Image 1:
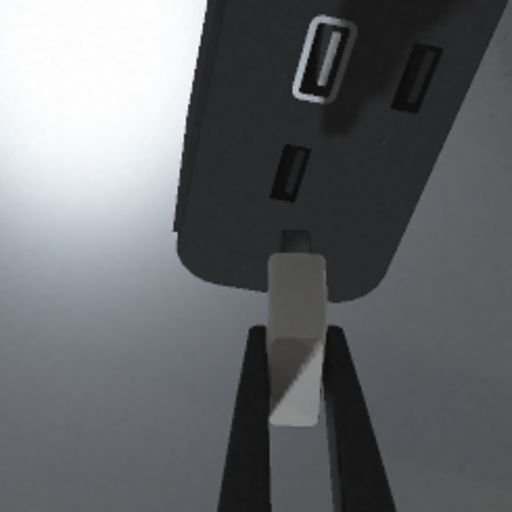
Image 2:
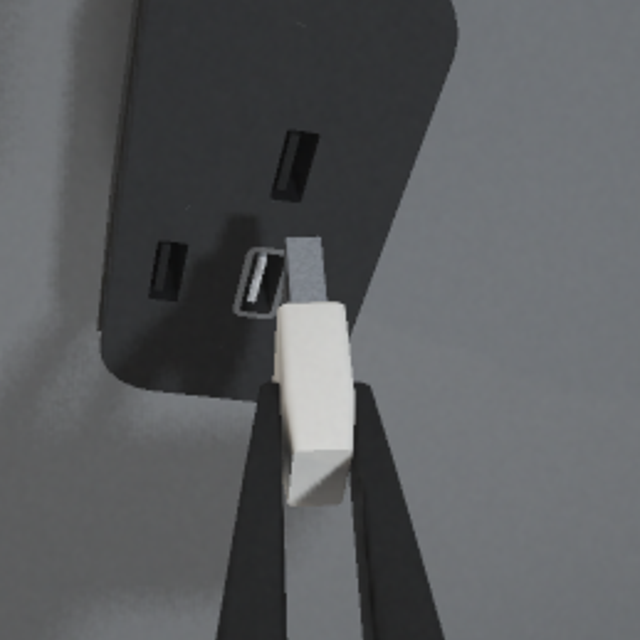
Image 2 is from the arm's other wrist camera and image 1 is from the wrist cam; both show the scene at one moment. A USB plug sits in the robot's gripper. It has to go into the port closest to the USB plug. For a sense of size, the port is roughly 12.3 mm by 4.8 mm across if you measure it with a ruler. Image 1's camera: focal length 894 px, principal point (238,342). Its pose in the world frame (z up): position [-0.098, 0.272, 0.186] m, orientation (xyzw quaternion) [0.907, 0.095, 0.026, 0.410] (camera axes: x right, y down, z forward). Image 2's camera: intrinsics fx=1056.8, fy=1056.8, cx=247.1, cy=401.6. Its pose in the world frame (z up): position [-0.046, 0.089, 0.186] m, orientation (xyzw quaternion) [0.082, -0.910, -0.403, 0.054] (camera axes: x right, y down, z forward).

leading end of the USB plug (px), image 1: (293,261)
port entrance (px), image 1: (289,174)
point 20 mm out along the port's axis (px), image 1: (290,251)
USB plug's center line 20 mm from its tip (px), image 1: (294,334)
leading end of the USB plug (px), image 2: (300,264)
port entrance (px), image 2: (294,167)
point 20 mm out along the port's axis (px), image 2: (303,256)
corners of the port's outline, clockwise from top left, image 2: (287,128), (320,133), (300,203), (269,199)
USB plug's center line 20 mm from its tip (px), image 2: (311,396)
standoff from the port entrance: 22.1 mm
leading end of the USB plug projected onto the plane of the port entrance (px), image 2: (290,164)
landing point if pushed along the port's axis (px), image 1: (292,176)

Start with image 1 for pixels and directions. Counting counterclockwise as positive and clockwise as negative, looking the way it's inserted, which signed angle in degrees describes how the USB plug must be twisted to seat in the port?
-11°

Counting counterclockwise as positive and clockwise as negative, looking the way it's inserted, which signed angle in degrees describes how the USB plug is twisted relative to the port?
11°

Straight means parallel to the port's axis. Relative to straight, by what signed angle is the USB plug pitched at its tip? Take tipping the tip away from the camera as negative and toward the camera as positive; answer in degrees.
-12°

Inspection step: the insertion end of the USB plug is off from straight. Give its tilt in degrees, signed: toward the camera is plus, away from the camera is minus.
-12°
